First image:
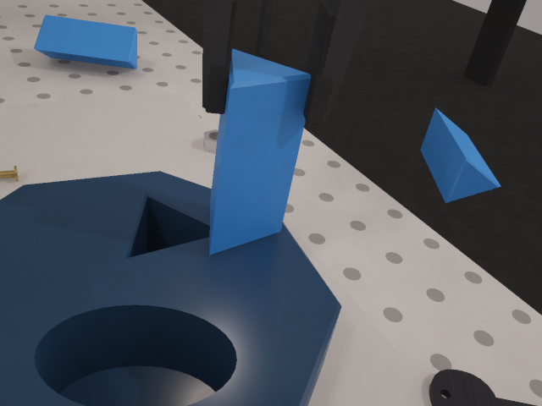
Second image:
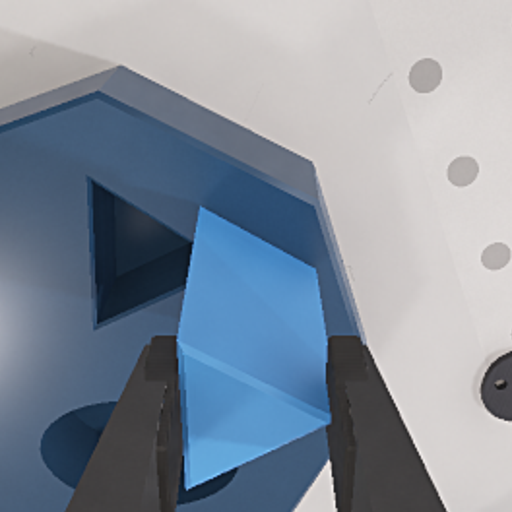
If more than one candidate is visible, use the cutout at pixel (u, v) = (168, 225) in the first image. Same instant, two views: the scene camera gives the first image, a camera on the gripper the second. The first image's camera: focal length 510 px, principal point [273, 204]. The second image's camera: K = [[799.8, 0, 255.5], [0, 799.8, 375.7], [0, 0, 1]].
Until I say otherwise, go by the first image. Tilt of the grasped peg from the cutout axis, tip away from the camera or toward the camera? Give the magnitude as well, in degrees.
away, 1 degree

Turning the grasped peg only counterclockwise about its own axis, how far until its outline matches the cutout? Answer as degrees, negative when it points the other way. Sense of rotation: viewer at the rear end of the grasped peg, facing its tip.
-4

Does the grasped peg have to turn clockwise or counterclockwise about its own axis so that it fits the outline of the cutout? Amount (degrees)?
clockwise, 4 degrees

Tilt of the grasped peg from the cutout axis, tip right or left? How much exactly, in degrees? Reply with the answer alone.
left, 1 degree
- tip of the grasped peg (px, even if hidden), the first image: [233, 230]
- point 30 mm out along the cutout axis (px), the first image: [170, 163]
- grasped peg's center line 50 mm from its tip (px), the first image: [249, 123]
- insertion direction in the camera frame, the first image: [-0.15, 0.81, 0.57]
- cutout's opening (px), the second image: [138, 260]
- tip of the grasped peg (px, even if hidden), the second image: [240, 267]
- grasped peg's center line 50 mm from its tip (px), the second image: [236, 364]
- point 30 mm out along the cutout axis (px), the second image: [119, 311]
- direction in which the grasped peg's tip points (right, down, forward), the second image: [0.00, -0.53, 0.85]
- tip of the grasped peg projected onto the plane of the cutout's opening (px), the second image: [240, 266]
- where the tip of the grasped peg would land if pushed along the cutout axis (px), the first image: [233, 231]
